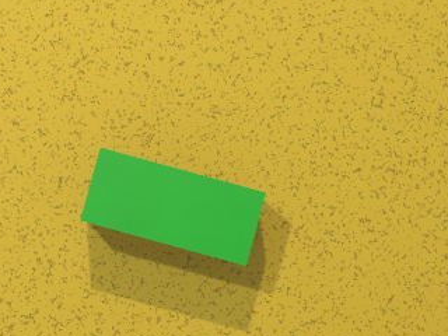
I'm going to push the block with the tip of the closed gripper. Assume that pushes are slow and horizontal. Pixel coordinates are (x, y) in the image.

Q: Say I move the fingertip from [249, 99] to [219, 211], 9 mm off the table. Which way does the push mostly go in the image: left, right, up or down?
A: down

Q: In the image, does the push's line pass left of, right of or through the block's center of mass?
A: Right of it

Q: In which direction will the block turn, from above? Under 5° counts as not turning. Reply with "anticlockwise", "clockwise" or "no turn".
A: clockwise
